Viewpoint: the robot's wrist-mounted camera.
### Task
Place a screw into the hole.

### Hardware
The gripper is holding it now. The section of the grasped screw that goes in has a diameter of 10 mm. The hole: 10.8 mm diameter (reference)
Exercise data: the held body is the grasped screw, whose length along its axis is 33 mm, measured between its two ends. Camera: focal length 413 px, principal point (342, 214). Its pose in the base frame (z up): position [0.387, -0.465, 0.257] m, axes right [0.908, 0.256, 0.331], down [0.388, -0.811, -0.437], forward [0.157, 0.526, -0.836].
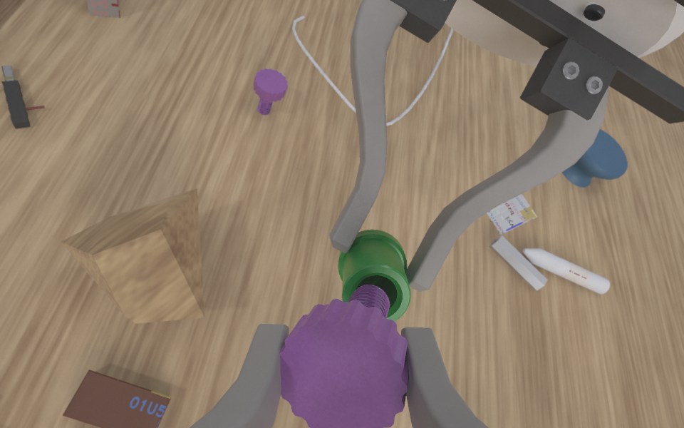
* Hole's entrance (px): (376, 296)
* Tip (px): (370, 302)
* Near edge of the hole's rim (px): (374, 277)
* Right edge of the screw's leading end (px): (389, 301)
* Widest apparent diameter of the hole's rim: 42 px
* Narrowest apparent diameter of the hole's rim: 38 px
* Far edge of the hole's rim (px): (378, 315)
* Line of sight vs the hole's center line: 28 deg
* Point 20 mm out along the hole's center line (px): (382, 342)
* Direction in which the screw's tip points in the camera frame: [0.24, -0.23, 0.94]
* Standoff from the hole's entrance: 1.2 mm
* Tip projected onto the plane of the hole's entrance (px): (370, 299)

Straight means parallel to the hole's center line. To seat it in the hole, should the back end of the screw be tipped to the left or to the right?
right

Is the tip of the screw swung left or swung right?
It's swung right.

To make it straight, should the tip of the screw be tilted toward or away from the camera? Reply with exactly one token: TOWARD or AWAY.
TOWARD

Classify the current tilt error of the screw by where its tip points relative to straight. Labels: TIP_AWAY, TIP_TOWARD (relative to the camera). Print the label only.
TIP_AWAY

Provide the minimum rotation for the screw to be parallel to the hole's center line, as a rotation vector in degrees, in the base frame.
[-3, 9, 9]

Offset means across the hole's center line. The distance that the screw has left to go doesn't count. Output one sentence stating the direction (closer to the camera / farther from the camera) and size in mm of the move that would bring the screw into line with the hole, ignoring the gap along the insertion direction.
Move it 0.6 mm closer to the camera.

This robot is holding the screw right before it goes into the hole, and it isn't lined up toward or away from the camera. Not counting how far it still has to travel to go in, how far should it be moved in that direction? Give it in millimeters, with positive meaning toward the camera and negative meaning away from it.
+0.6 mm

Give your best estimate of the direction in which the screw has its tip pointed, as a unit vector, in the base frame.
[0.27, 0.74, -0.61]
